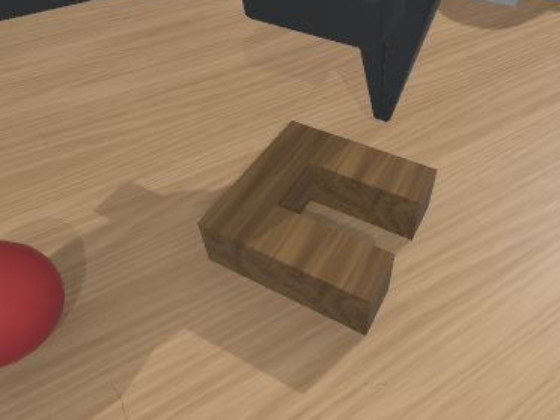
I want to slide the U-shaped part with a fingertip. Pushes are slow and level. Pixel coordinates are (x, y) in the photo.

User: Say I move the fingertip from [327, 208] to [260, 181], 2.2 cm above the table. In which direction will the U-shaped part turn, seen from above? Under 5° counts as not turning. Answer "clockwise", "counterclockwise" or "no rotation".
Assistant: no rotation
